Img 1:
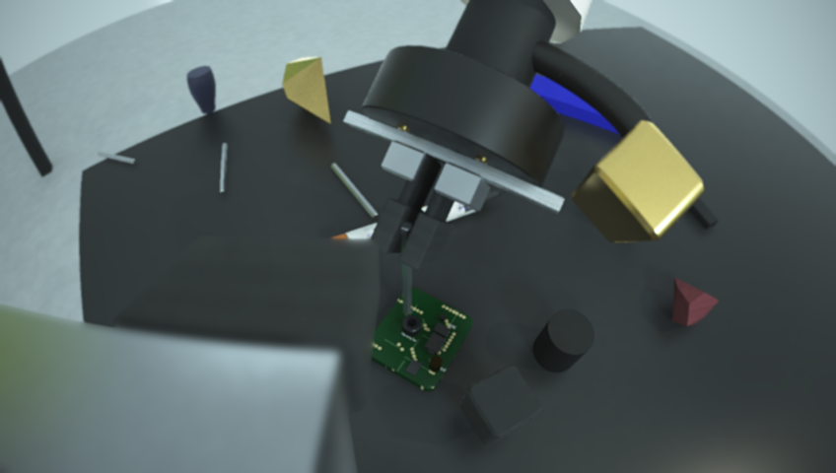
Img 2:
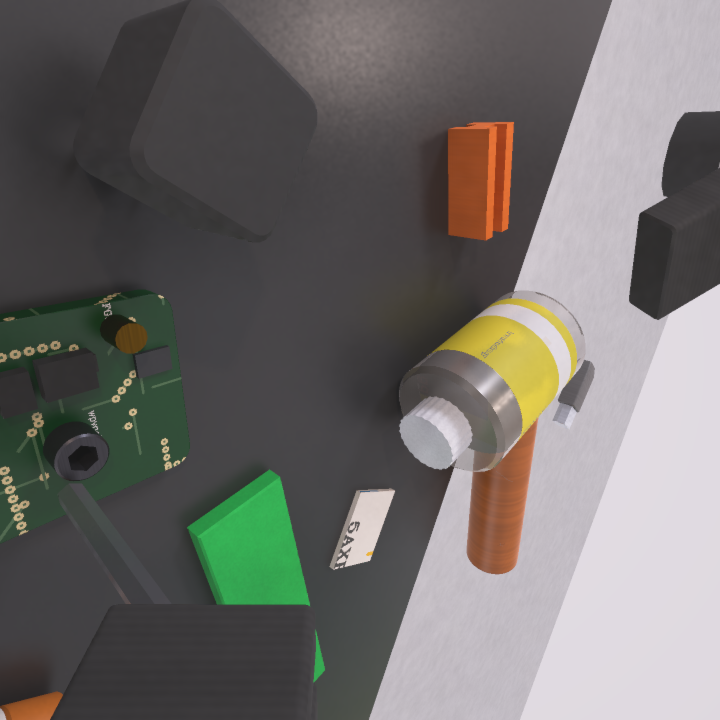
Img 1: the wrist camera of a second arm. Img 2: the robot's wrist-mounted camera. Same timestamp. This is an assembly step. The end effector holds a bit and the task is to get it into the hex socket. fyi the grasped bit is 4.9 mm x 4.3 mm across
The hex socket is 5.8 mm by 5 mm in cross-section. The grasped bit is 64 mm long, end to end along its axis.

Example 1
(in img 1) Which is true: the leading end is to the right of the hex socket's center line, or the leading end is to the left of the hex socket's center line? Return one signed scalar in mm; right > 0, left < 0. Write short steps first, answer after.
Leading end at (407, 311), hex socket at (411, 322)
Gap along the axis ≈ 1.7 mm
Pushed straight in, it lands at (407, 312)
Its miss has a component of 5.5 px left
Scale that way ≈ 1.92 px/mm
Offset = 5.5 / 1.92 = 2.9 mm
=> -2.9
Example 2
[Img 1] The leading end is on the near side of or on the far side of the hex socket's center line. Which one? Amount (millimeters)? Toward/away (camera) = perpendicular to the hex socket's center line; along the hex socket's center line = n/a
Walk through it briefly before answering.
Img 1: leading end at (407, 311), hex socket at (411, 322)
Img 2: leading end at (70, 492), hex socket at (83, 458)
Let g be the gap along the axis, d the offset away from img 1's camera, and s the offset to the right in img 1
s ≈ -2.9 mm
In img 1 it looks 5.8 mm out along the axis: 0.47 g + 0.88 d + 0.01 s = 5.8
In img 2 it looks -5.5 mm across the axis (right is positive): -1.0 d - 0.07 s = -5.5
Solving: g = 1.7 mm, d = 5.7 mm
=> Far side, 5.7 mm
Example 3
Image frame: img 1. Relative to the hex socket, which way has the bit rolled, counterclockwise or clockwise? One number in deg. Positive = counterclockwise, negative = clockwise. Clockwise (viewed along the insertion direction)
0
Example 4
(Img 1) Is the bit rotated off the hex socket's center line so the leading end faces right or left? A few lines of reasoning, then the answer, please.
Leading end at (407, 311)
50 mm back along its center line: (406, 248)
If it were straight, that would be at (413, 252)
The difference has a component of 6.8 px left
At about 2.38 px/mm, that's 6.8 / 2.38 = 2.9 mm
Its tail end leans asin(2.9 / 50) = 3° that way, so its leading end points right
=> Right
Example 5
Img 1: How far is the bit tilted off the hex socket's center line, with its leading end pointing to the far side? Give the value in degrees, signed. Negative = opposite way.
-2
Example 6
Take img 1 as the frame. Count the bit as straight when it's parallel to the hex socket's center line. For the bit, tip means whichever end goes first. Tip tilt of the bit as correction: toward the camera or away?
As correction, the tip should be tilted 2° away from the camera.
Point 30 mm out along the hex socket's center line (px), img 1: (415, 292)
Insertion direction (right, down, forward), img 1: [-0.07, 0.65, 0.76]
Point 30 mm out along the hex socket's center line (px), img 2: (156, 538)
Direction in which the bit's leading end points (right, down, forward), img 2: [-0.72, -0.35, 0.60]
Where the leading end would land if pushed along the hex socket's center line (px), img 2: (67, 488)
